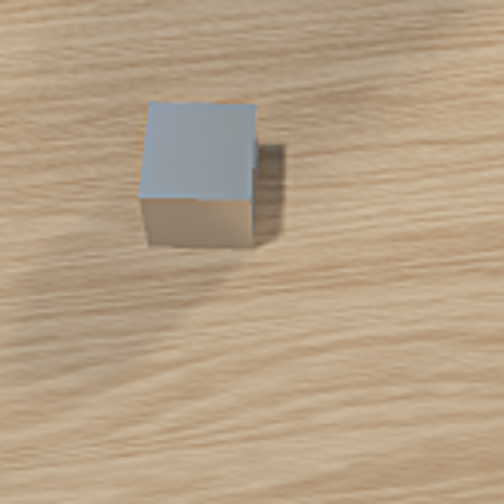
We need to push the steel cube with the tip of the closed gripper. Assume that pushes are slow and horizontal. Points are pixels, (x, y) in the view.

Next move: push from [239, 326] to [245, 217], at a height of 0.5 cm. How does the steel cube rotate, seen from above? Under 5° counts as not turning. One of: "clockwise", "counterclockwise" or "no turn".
counterclockwise
